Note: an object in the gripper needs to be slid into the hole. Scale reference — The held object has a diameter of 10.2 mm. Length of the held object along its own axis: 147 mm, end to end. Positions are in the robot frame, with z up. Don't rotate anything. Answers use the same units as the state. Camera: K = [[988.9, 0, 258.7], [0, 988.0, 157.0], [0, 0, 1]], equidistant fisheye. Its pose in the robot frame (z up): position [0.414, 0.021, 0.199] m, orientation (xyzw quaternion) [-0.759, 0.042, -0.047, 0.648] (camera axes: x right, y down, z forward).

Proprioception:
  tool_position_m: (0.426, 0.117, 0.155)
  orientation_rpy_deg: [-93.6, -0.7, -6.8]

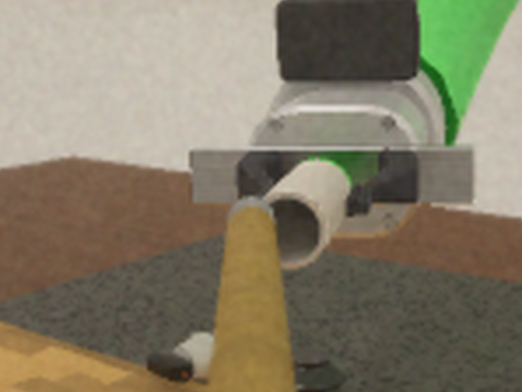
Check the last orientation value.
[-93.6, -0.7, -6.8]
